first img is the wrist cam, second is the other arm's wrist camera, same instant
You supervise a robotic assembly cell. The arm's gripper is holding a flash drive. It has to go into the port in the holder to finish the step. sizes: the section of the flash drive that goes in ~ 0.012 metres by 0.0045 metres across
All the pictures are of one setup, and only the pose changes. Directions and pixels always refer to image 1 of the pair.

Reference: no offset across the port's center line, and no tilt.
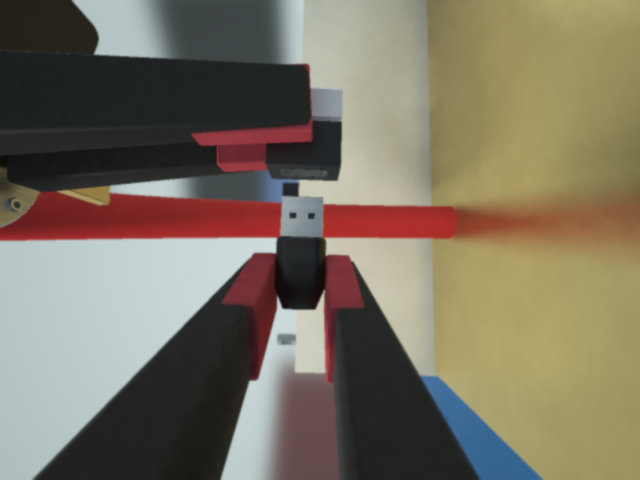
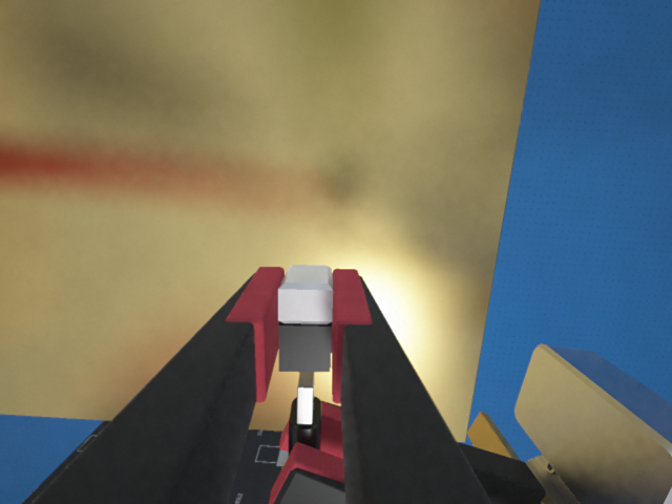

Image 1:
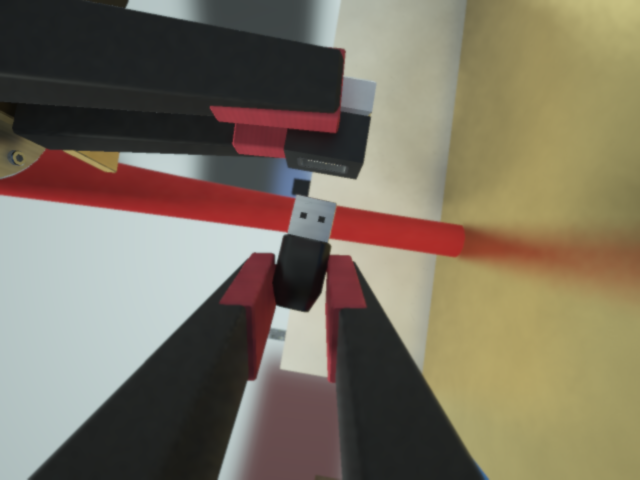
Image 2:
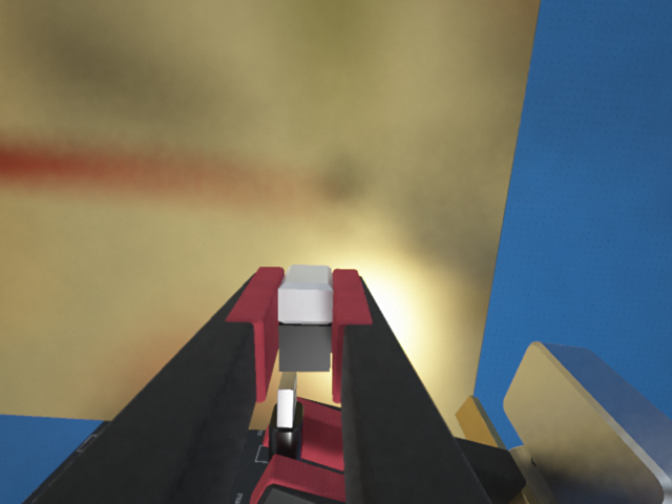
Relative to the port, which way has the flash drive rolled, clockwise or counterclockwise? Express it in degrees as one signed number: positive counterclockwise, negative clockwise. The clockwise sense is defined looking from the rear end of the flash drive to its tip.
0
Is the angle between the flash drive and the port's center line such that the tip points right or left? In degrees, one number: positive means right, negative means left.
3
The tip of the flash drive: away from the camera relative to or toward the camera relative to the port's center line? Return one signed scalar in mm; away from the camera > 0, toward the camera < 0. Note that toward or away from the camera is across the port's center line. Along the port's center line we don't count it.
5.5
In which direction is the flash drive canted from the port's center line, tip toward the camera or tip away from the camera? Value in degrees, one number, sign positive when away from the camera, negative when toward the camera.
-1
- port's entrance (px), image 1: (322, 165)
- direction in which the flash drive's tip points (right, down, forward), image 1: [0.22, -0.97, 0.10]

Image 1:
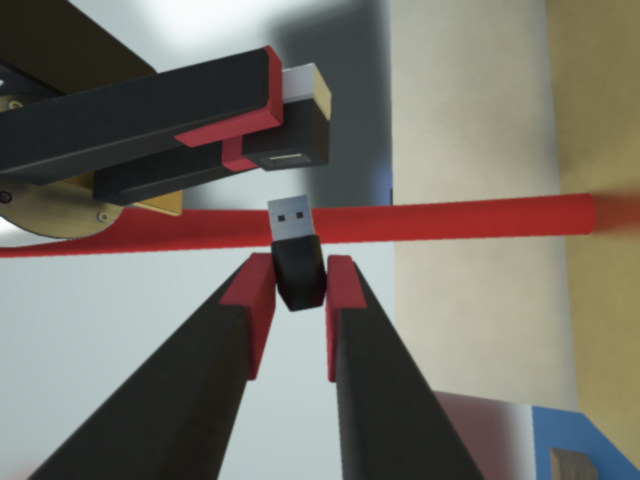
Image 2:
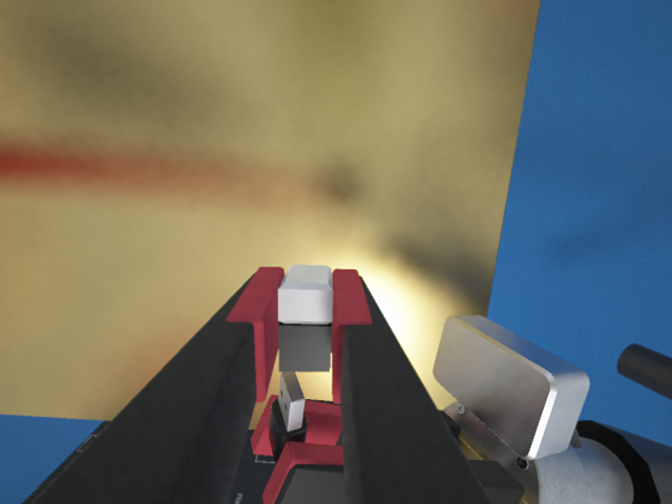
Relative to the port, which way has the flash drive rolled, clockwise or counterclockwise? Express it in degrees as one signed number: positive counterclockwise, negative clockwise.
-22
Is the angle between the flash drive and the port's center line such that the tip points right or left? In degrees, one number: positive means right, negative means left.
-12
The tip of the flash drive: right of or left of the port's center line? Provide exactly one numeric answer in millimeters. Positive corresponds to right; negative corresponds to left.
1.2
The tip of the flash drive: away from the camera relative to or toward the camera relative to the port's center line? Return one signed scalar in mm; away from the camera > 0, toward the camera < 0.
3.9
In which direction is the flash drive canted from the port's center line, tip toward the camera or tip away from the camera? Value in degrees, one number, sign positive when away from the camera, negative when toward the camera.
0
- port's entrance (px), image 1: (286, 160)
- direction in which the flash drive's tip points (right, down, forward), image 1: [-0.18, -0.98, 0.11]
